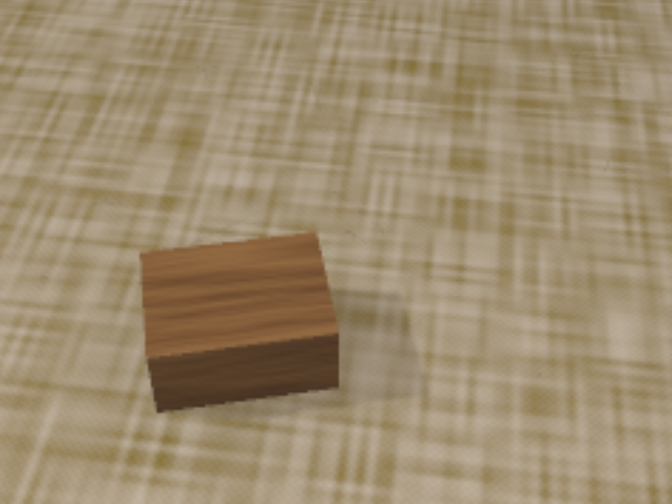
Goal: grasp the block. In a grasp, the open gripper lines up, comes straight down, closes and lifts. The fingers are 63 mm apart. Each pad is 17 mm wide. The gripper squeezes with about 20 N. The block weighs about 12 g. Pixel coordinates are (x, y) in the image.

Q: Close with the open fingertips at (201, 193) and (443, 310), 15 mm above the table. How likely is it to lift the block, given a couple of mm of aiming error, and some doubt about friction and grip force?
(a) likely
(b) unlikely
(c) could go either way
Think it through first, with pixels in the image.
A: Way in: clear.
The fingers overlap it by 4 mm from their tips.
They meet a corner or a slope.
That's too steep for friction to hold.
Answer: b
